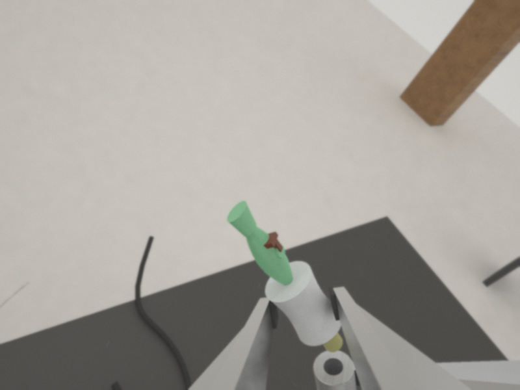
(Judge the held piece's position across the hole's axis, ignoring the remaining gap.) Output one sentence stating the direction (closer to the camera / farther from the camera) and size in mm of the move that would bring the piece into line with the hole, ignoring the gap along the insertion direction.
Move it 4 mm closer to the camera.

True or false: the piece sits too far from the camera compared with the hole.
True

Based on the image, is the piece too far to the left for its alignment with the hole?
No

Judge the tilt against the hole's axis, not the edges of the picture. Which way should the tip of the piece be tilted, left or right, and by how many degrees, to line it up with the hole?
Left, 20.3 degrees

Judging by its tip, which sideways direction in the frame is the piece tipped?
Right
